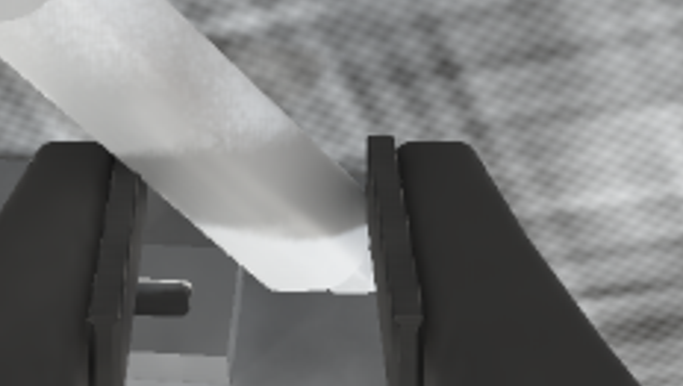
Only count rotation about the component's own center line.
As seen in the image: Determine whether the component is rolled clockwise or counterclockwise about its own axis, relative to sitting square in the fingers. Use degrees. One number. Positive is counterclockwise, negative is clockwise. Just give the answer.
-21
